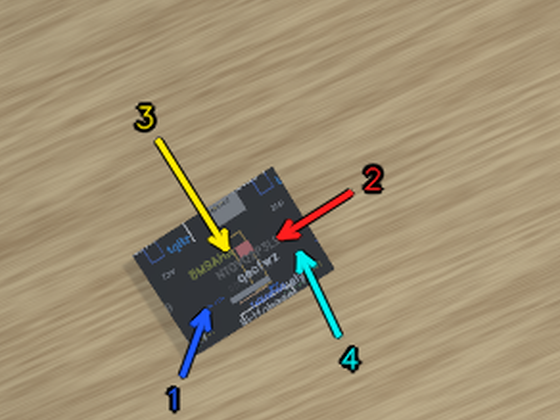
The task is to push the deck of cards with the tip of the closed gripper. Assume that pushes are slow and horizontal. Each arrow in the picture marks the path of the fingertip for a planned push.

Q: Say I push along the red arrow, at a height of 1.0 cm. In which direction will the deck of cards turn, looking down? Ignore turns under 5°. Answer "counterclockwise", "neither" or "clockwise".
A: neither
